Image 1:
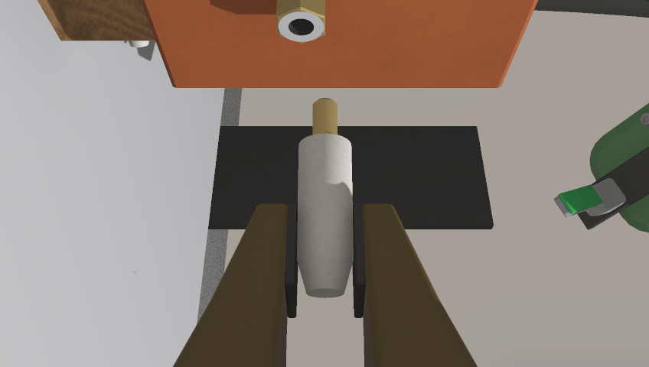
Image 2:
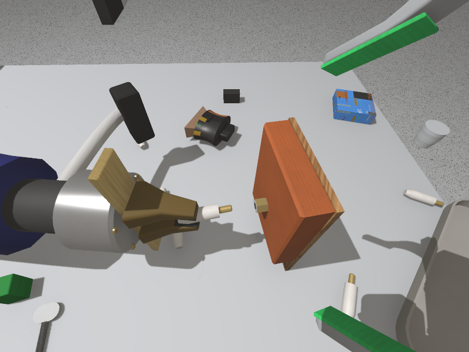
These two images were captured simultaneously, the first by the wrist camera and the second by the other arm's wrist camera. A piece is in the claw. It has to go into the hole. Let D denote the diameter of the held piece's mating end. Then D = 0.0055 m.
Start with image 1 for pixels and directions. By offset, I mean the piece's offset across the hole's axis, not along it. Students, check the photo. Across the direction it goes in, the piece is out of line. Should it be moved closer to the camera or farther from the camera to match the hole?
Closer

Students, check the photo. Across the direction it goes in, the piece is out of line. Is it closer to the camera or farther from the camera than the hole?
Farther

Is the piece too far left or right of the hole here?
right

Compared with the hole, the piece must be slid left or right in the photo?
Left

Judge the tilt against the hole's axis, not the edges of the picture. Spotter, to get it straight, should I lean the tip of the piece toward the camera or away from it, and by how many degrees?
Away from the camera, 2°
